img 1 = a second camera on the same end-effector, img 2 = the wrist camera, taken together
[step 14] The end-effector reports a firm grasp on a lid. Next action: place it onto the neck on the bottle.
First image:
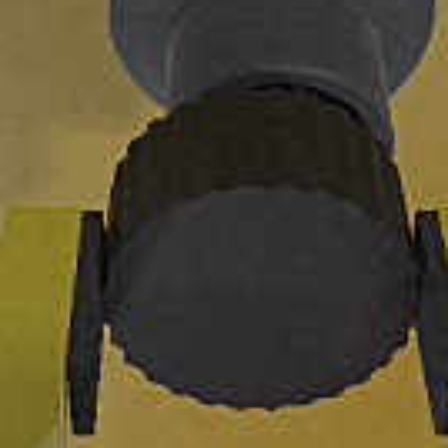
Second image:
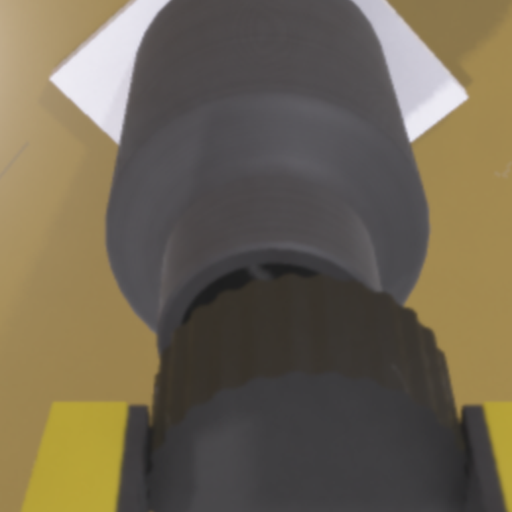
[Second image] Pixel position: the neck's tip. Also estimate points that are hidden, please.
(272, 344)

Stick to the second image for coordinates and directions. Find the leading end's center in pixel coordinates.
(301, 391)

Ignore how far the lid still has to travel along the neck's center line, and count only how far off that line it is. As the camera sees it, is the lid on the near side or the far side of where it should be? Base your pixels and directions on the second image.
the far side

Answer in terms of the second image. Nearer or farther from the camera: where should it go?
nearer

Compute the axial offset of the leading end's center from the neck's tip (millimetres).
9 mm

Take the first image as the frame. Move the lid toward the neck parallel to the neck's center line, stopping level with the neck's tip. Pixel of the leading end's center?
(253, 150)

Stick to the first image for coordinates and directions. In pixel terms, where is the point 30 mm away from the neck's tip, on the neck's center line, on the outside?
(289, 352)

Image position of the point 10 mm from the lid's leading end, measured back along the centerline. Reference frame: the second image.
(304, 451)

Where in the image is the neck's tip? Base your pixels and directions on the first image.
(278, 154)

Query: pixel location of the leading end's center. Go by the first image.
(255, 203)

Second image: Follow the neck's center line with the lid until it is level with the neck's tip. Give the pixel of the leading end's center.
(298, 348)

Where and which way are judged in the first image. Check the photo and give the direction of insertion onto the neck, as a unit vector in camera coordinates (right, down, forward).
[0.01, -0.62, 0.79]

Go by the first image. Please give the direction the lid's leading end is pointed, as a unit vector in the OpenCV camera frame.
[0.00, -0.54, 0.84]

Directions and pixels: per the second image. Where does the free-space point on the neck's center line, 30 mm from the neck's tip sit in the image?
(281, 508)

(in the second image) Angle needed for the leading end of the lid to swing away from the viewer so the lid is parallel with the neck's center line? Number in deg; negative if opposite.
+5

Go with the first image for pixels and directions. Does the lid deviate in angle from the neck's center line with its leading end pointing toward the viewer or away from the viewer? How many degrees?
Away, 5°

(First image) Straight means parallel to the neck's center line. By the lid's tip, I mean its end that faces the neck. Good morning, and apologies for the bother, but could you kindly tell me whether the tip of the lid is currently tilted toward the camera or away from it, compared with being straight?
Away
